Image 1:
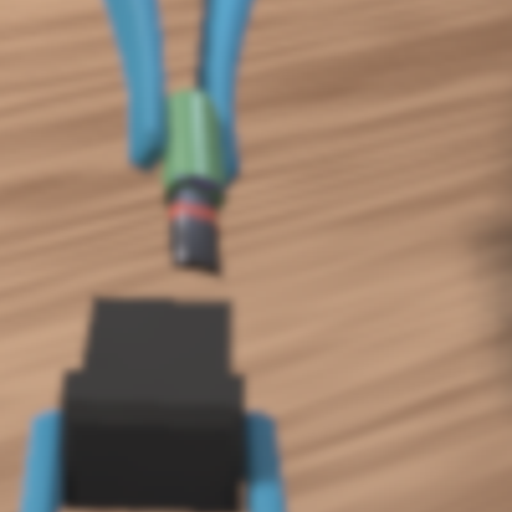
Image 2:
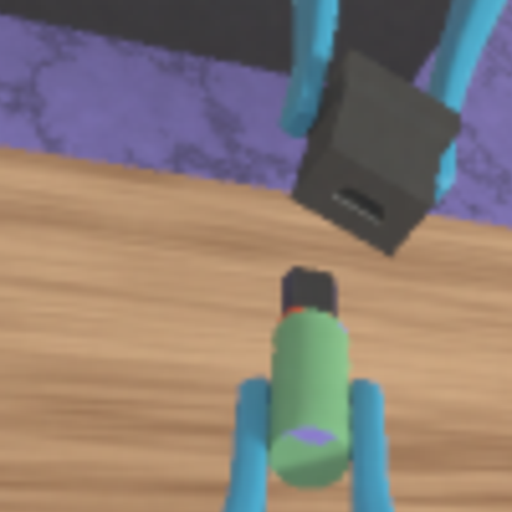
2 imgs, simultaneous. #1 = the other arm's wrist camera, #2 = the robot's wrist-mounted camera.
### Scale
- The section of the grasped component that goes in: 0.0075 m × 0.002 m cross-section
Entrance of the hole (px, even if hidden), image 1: (162, 338)
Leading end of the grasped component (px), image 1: (199, 267)
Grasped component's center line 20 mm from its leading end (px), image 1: (193, 171)
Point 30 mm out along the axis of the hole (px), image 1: (173, 216)
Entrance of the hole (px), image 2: (360, 203)
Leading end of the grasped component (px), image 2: (311, 275)
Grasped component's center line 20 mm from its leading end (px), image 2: (310, 371)
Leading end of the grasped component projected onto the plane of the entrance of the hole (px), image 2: (334, 191)
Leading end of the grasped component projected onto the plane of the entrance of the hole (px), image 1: (195, 344)
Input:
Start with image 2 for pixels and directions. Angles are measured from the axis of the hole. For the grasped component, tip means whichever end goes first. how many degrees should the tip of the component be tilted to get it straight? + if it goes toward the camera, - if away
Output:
+10°
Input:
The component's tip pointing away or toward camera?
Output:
away
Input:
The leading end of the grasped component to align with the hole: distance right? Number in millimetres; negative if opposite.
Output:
4
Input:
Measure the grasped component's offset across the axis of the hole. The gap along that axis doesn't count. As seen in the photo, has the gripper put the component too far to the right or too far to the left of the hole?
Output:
It has put it too far to the left.
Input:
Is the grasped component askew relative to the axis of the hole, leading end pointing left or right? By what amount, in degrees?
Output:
8° left
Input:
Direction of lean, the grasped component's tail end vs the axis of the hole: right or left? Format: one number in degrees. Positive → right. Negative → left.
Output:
8
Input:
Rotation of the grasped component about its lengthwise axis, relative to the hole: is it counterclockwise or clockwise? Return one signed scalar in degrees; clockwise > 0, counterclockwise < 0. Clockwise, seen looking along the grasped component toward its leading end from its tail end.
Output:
-18
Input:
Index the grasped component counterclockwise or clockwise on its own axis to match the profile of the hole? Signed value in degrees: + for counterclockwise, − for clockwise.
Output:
-18
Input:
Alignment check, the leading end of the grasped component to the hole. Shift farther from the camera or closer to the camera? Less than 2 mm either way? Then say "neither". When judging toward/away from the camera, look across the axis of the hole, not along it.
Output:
neither
